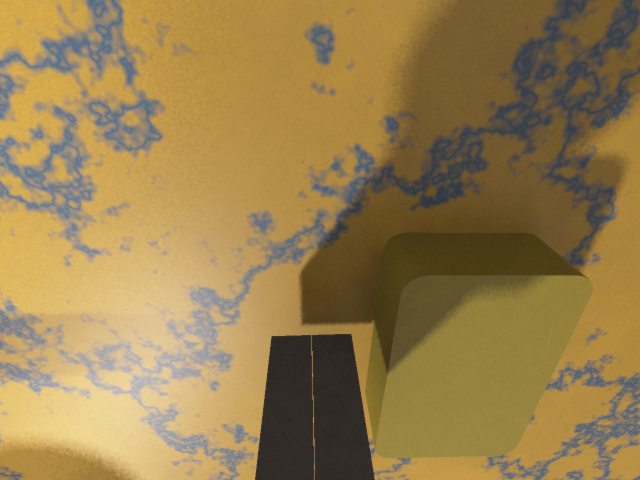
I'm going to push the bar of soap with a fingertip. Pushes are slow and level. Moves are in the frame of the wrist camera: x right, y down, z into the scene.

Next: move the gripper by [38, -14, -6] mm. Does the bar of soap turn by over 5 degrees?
Yes.

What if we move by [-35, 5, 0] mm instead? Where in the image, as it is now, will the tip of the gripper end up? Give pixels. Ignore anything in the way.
[209, 372]

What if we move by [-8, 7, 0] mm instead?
[289, 378]

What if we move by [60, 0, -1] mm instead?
[493, 359]
